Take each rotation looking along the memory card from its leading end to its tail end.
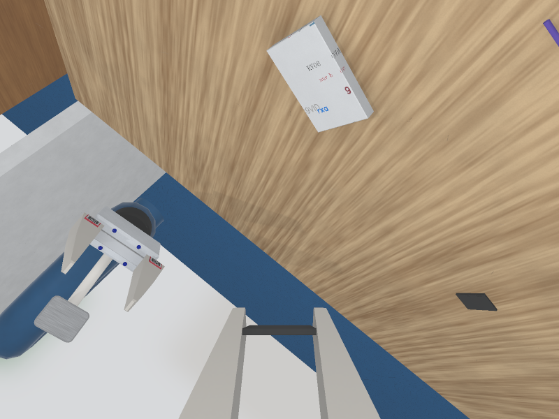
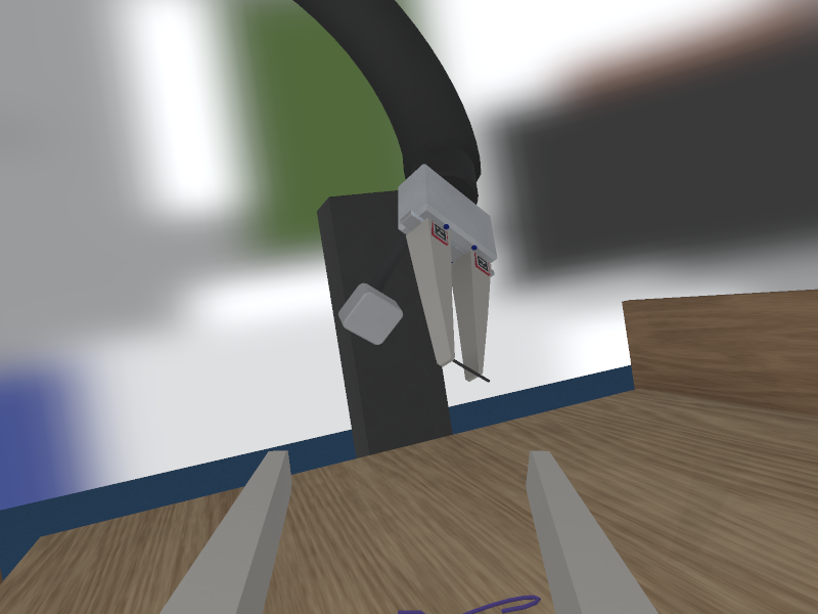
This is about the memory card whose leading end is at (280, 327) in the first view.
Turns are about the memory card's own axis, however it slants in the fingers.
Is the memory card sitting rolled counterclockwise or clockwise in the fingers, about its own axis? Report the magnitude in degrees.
0°
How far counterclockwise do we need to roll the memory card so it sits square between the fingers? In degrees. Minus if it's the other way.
0
